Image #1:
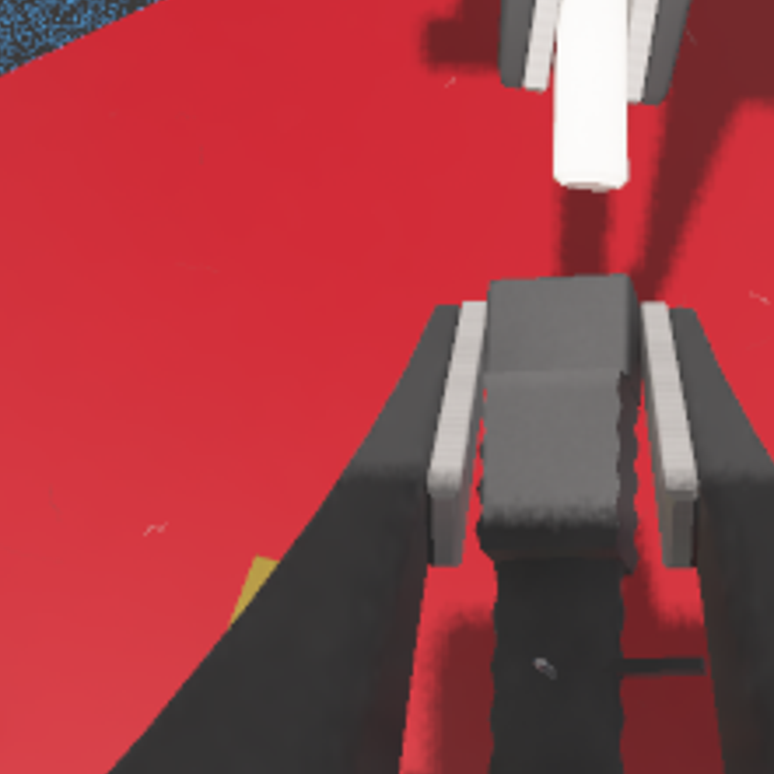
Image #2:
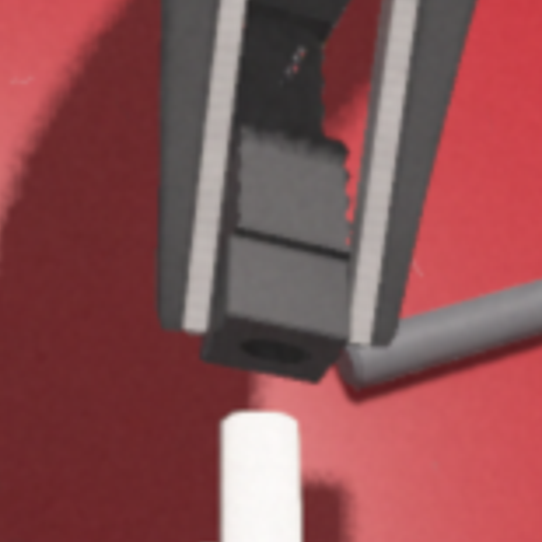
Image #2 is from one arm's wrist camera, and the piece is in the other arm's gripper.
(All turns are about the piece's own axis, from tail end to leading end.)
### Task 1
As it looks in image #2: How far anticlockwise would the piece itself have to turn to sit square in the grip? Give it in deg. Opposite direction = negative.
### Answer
11
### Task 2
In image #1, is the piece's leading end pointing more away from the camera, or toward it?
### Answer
Away
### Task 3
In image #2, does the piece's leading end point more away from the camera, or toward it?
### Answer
Toward
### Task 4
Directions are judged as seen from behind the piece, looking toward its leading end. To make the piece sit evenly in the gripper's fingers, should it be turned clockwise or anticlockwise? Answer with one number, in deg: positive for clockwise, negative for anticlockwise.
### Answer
11
